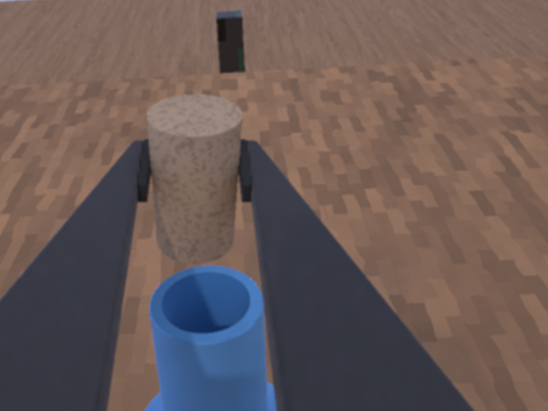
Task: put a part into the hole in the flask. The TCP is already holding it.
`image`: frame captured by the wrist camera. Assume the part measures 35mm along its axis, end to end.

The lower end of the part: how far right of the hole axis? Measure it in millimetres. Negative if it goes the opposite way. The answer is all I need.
-1.2

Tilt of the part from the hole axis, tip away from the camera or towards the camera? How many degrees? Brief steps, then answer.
Tip at (195, 238)
30 mm back along its center line: (194, 134)
If it were straight, that would be at (185, 133)
The difference has a component of 1.5 px towards the camera
At about 1.91 px/mm, that's 1.5 / 1.91 = 0.8 mm
Its upper end leans asin(0.8 / 30) = 2° that way, so its tip points away from the camera
Final answer: 2 degrees away

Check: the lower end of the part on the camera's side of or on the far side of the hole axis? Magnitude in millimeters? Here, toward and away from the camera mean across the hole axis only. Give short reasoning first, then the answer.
Tip at (195, 238), hole at (205, 300)
Gap along the axis ≈ 10.3 mm
Pushed straight in, it lands at (198, 271)
Its miss has a component of 30.4 px away from the camera
Scale that way ≈ 2.62 px/mm
Offset = 30.4 / 2.62 = 11.6 mm
Final answer: 11.6 mm to the far side
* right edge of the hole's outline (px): (249, 296)
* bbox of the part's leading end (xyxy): [156, 216, 233, 263]
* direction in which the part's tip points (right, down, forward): [0.00, 0.90, 0.43]
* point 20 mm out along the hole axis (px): (199, 233)
